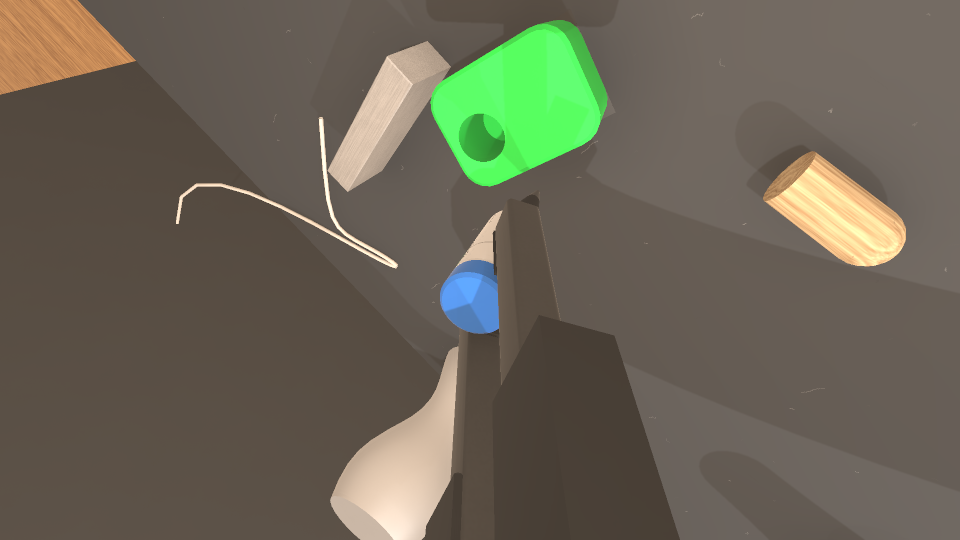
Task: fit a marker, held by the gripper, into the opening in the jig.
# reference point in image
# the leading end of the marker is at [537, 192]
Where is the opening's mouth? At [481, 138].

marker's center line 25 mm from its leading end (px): [524, 214]
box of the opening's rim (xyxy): [458, 113, 504, 162]
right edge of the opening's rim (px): [505, 140]
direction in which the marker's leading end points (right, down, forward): [0.28, -0.45, 0.85]
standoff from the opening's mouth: 3 mm
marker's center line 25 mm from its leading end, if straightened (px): [524, 214]
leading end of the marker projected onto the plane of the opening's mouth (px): [538, 189]

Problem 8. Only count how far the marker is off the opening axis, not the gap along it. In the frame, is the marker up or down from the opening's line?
It's down from the line in the frame.

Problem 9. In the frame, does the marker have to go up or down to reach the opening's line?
It has to go up in the frame.

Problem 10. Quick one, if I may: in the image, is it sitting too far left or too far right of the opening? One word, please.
right

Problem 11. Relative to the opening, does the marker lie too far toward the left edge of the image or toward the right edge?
It lies too far toward the right edge.
